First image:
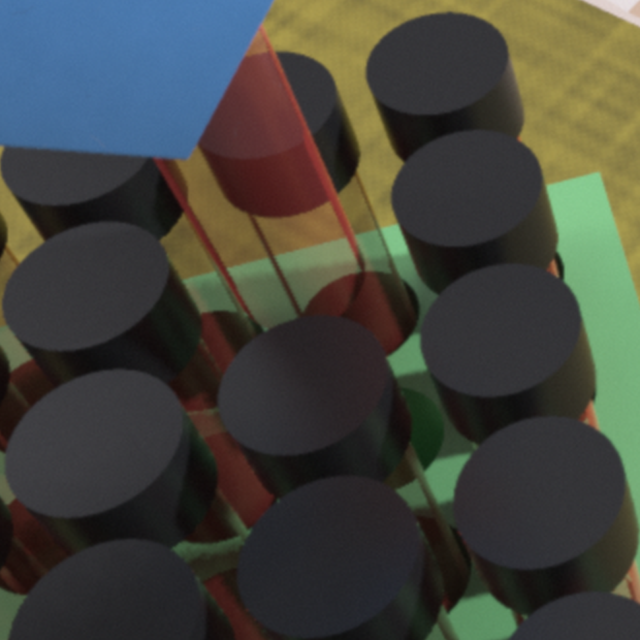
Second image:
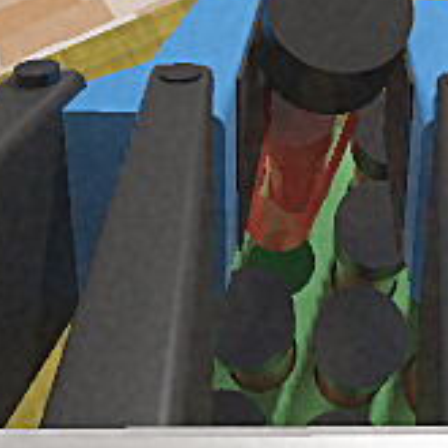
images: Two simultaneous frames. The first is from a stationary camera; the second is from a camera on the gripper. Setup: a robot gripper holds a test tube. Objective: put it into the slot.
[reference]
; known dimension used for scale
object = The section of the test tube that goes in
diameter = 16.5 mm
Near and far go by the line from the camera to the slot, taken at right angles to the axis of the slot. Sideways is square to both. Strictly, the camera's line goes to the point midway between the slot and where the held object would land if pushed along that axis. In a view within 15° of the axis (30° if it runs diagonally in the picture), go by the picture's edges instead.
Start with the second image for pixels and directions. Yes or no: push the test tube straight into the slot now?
No. Swing the test tube's back end 7.0° to the left, pivoting on its leading end. Then slide it straight in.
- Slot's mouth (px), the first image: [381, 439]
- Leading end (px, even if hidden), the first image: [303, 280]
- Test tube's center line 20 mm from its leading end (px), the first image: [262, 201]
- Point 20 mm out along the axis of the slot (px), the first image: [347, 370]
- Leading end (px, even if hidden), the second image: [278, 216]
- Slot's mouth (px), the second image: [281, 262]
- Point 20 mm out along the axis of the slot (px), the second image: [278, 243]
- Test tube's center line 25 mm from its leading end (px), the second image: [289, 181]
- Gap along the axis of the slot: 43.5 mm
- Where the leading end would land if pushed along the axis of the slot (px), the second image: [284, 262]
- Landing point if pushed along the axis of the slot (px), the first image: [382, 444]
